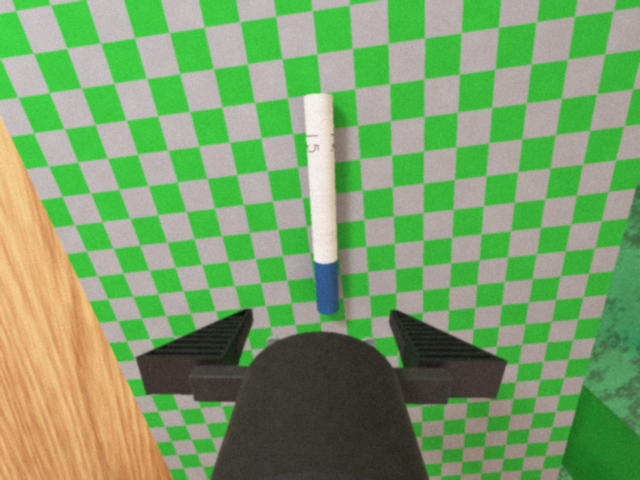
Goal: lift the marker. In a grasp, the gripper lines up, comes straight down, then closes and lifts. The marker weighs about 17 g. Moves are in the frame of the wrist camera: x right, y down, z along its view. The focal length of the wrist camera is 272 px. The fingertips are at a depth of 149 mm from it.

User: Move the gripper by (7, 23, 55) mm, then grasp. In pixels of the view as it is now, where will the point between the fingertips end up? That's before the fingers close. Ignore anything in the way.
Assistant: (330, 325)

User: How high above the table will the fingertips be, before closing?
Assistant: 9 mm

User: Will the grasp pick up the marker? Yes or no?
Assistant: No

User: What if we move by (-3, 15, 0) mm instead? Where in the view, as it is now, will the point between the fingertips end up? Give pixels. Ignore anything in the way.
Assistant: (314, 342)
